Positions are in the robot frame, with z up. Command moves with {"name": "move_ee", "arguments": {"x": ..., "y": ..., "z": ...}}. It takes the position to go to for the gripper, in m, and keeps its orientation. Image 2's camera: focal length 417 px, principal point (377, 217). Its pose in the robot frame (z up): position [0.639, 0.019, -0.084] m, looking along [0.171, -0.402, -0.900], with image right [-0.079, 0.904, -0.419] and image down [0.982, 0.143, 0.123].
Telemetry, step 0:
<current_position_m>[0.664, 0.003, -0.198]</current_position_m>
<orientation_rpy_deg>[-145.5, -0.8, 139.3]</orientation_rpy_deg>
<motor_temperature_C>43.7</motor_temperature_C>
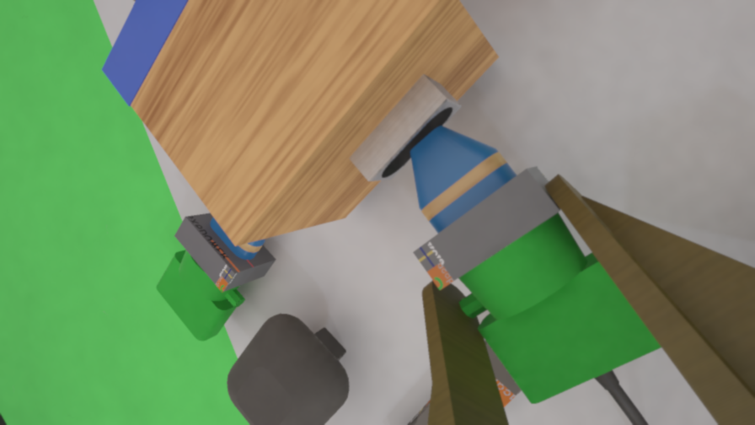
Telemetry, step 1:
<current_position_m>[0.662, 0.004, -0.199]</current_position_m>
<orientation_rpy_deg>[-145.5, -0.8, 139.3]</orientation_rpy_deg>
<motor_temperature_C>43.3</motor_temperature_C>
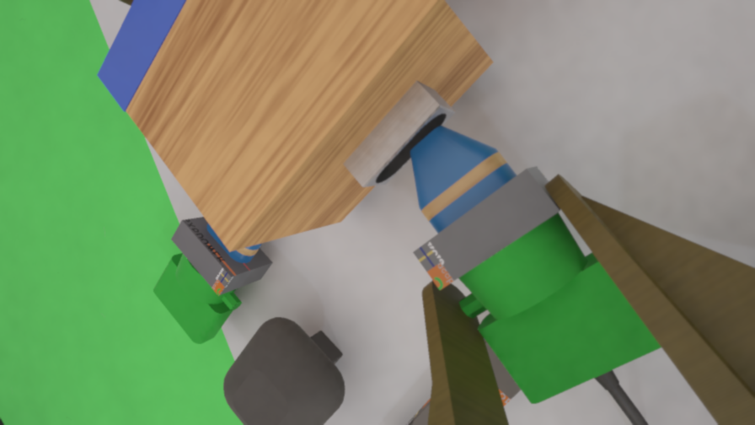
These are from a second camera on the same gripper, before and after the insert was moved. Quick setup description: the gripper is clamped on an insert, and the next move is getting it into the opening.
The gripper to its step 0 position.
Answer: {"name": "move_ee", "arguments": {"x": 0.664, "y": 0.003, "z": -0.198}}
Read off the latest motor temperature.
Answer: 43.3 C
